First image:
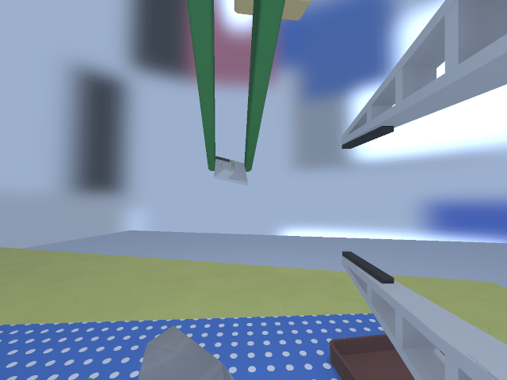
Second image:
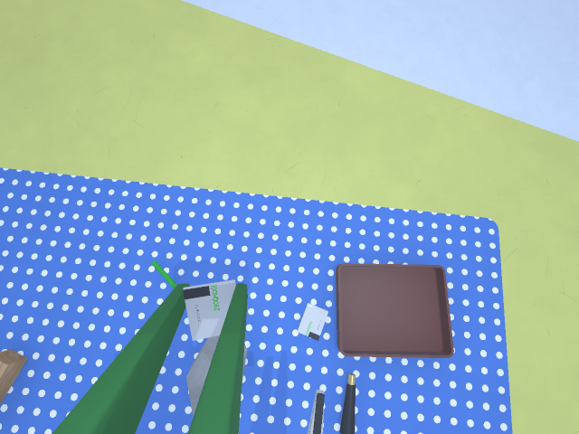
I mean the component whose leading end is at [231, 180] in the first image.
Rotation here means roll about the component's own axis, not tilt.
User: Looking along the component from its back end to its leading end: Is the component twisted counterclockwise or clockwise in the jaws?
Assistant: Counterclockwise
